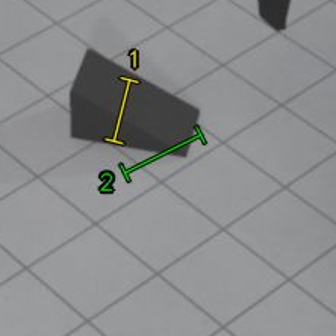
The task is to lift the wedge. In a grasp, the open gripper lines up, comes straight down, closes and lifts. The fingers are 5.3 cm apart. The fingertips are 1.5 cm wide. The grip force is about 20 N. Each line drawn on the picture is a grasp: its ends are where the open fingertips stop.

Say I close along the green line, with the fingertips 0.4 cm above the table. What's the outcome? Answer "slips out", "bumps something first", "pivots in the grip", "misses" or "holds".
slips out
